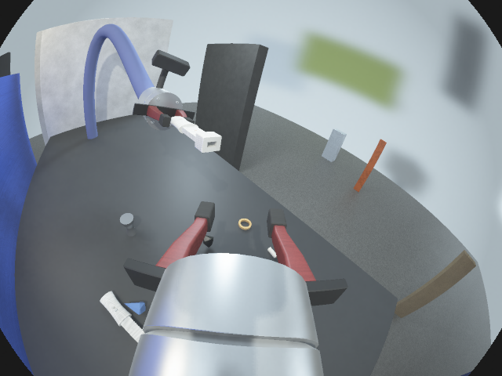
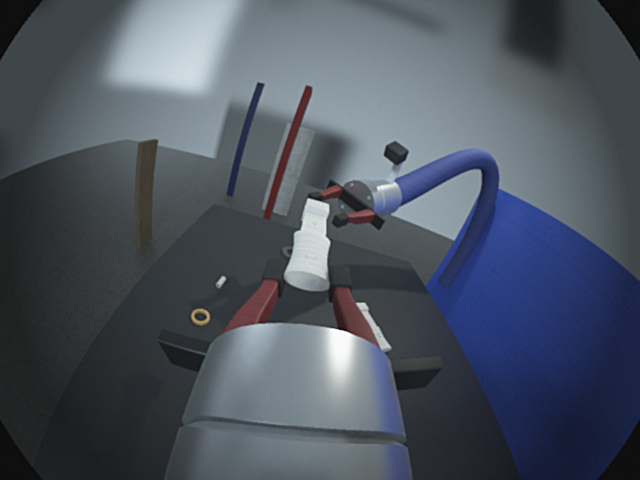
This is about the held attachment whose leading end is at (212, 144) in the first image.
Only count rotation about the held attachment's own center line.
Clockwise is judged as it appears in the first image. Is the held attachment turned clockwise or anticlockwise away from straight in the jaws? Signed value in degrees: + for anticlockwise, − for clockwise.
10.8

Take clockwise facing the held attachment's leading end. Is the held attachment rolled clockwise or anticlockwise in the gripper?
anticlockwise

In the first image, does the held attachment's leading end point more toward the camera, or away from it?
toward

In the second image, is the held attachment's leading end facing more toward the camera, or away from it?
away

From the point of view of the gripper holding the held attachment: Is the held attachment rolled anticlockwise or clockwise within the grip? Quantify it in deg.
clockwise, 10.8 degrees

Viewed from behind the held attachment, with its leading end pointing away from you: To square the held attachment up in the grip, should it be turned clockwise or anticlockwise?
anticlockwise
